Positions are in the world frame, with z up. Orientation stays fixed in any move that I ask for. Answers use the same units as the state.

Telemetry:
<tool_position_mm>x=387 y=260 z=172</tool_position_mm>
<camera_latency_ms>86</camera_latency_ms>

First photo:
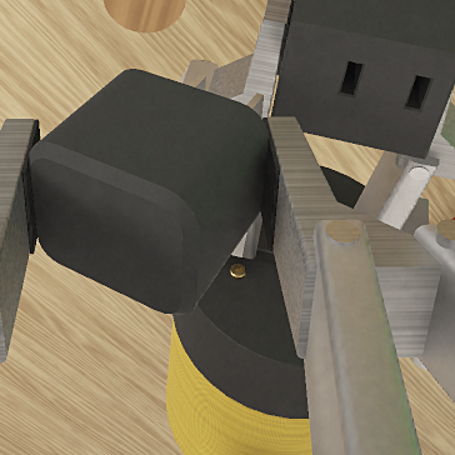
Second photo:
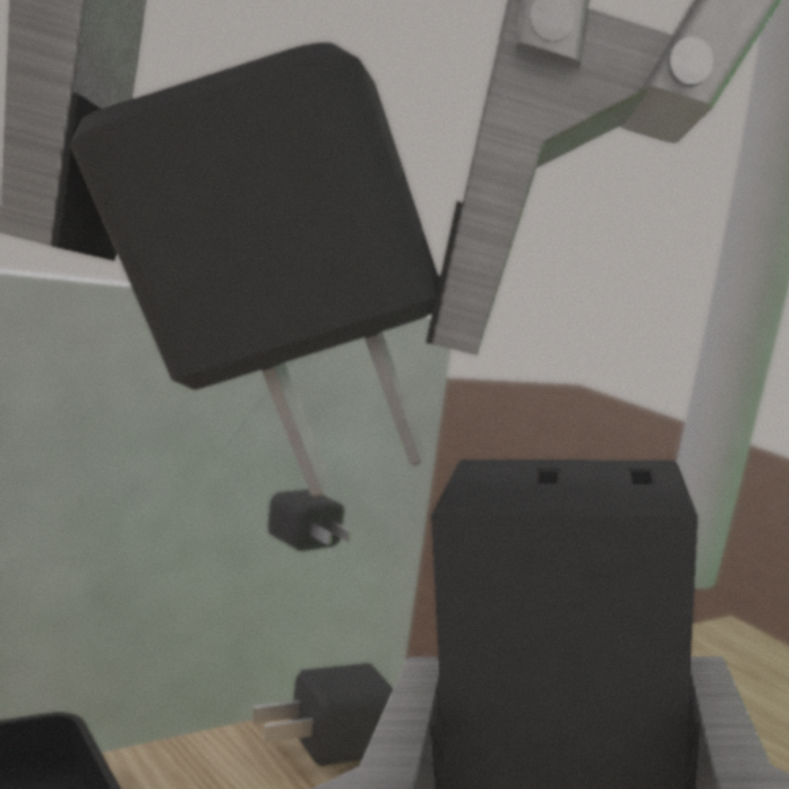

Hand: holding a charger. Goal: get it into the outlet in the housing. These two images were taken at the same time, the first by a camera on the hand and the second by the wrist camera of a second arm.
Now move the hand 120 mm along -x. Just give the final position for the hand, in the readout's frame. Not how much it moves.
x=267 y=260 z=172
